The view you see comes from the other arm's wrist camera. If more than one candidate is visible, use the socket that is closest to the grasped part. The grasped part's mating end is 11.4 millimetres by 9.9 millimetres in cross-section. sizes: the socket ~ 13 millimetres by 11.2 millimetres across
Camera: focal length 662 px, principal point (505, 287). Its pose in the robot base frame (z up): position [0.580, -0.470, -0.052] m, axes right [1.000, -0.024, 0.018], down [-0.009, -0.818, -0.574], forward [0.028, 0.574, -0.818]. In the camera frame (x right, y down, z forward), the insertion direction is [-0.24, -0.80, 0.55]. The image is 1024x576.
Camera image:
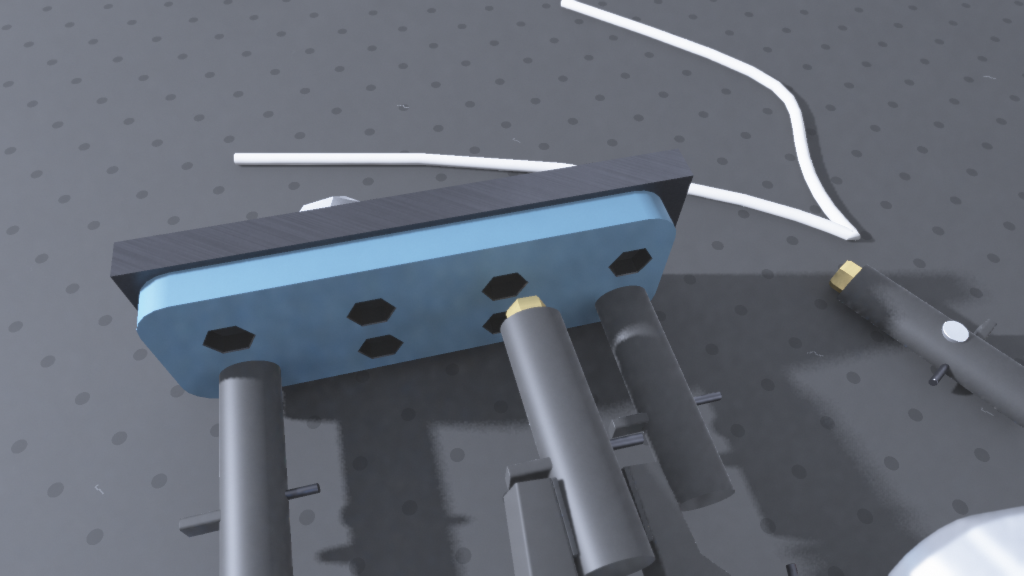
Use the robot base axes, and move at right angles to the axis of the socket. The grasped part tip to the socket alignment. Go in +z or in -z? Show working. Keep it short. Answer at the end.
Move right ≈ -3.7 mm, along [0.96, 0.21, 0.19]
Move away from the camera ≈ 2.3 mm, along [0.19, 0.04, -0.98]
z: -3.7 × 0.19 + 2.3 × -0.98 = -3.0 mm
Answer: -z
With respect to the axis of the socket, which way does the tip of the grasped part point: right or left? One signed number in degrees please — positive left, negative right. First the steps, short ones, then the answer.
Tip at (525, 307)
50 mm back along its center line: (585, 480)
If it were straight, that would be at (582, 486)
The difference has a component of 4.9 px right
At about 4.45 px/mm, that's 4.9 / 4.45 = 1.1 mm
Its tail end leans asin(1.1 / 50) = 1° that way, so its tip points left
Answer: +1
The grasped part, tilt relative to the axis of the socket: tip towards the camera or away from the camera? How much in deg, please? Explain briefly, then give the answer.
If it were straight, the grasped part would be seen about 58° from end-on
It's seen about 55° from end-on
Its tail end leans 58 - 55 = 3° towards the camera, so its tip points away from the camera
Answer: away, 3°
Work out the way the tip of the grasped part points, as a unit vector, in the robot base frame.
[-0.22, 0.97, -0.07]
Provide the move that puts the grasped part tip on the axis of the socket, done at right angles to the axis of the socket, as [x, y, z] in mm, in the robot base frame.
[-3.1, -0.7, -3.0]
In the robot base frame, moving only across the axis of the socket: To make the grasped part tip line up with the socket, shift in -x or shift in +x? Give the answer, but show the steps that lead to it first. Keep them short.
Move right ≈ -3.7 mm, along [0.96, 0.21, 0.19]
Move away from the camera ≈ 2.3 mm, along [0.19, 0.04, -0.98]
x: -3.7 × 0.96 + 2.3 × 0.19 = -3.1 mm
Answer: -x
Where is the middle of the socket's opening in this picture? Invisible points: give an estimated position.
(505, 287)
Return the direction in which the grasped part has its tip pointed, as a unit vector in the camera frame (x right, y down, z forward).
[-0.25, -0.75, 0.61]
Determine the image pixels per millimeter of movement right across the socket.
3.6
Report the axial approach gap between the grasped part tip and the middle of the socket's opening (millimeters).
9.8 mm
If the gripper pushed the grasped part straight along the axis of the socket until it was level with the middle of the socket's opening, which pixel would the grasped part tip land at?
(516, 278)
